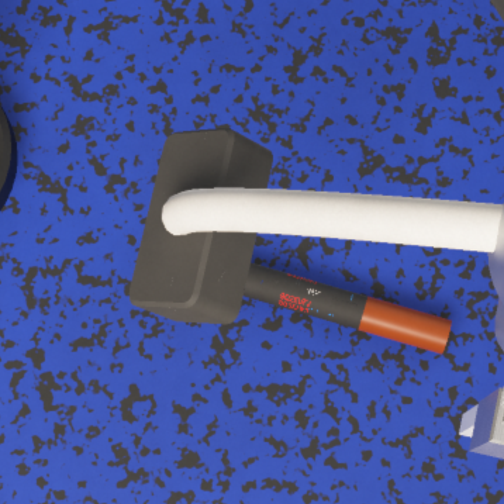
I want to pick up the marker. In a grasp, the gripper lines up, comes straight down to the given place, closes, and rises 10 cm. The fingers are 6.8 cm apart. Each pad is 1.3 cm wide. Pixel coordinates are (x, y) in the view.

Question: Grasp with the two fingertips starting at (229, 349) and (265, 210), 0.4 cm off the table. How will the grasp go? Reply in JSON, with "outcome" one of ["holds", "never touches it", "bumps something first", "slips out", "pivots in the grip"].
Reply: {"outcome": "holds"}
